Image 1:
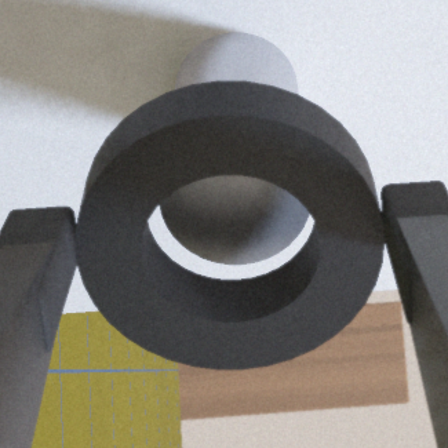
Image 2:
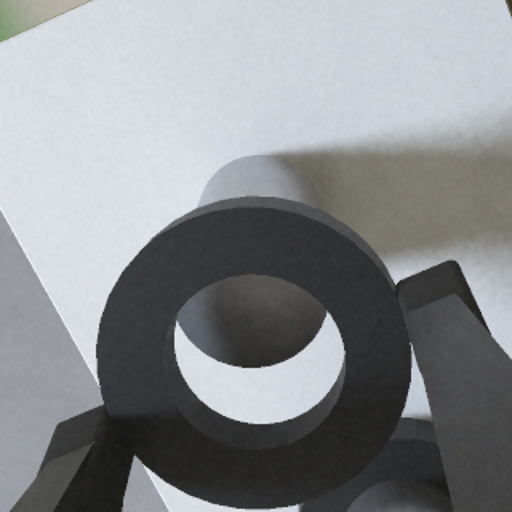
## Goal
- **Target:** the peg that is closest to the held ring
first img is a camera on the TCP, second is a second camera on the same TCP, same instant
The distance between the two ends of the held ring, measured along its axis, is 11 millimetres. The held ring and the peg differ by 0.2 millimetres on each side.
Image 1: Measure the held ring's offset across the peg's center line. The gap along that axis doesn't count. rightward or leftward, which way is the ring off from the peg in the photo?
leftward

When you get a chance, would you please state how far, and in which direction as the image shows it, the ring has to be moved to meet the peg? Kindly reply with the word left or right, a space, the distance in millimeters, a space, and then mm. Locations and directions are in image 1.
right 0.6 mm

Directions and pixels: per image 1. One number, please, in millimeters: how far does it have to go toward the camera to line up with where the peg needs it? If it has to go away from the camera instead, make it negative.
-3.8 mm

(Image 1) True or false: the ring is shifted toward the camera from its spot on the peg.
True

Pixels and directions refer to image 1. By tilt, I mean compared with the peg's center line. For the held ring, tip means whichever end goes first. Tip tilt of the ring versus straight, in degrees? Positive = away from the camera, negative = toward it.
-6°

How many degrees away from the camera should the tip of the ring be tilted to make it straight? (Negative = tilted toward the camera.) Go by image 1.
6°

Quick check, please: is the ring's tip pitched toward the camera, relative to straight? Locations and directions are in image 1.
Yes
